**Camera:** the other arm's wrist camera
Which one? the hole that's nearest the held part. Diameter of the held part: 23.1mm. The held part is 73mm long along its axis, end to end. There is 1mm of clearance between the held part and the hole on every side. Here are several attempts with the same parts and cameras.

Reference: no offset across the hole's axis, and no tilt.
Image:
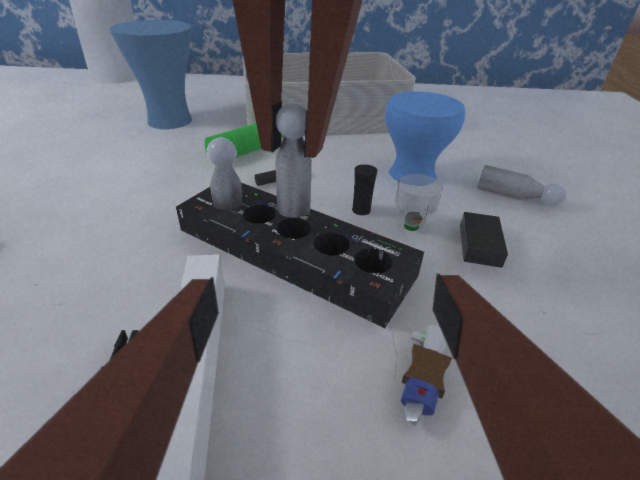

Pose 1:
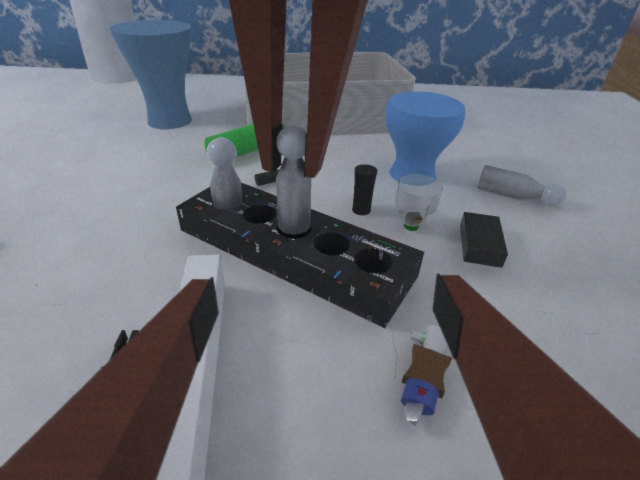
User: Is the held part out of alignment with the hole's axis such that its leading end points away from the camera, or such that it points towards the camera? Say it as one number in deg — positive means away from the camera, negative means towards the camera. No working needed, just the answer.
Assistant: -1
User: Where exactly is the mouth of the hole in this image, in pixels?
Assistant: [294, 228]
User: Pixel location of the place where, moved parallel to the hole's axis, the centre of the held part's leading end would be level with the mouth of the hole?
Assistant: [294, 228]

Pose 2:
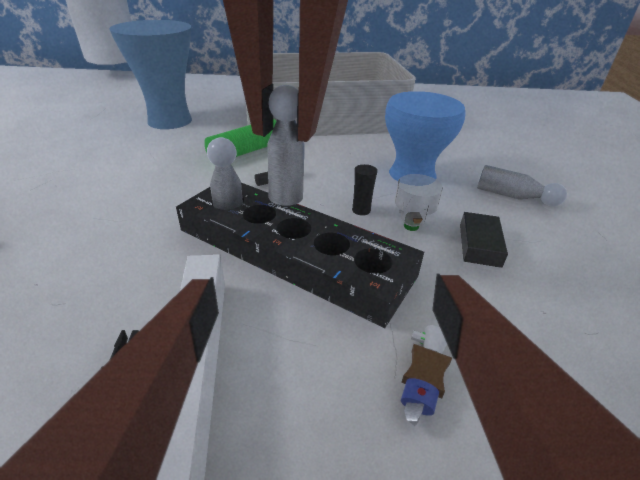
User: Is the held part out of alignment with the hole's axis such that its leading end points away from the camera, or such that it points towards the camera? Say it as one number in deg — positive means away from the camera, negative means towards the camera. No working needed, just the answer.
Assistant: -4
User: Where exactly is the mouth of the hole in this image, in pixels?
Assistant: [294, 228]
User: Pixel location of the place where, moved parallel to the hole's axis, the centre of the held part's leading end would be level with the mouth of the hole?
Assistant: [286, 229]

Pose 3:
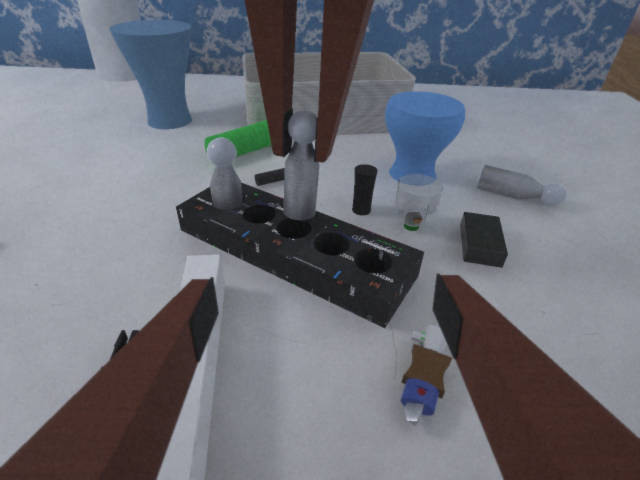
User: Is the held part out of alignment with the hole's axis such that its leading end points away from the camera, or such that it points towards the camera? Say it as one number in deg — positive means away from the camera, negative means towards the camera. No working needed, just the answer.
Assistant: -3
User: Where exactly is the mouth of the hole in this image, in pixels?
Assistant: [294, 228]
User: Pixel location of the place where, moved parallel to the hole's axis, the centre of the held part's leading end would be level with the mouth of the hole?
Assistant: [299, 222]

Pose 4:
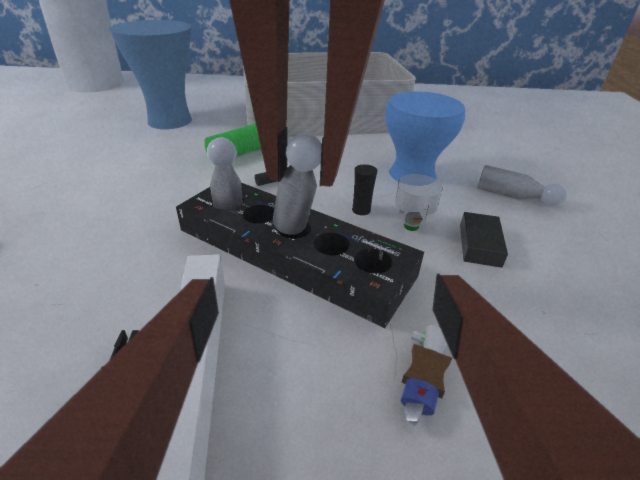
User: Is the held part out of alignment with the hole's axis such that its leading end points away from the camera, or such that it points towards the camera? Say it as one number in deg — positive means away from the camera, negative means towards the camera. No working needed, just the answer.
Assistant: 17
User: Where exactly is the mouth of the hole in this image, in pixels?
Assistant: [294, 228]
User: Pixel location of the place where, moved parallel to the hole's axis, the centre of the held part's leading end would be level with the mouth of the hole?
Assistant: [290, 236]
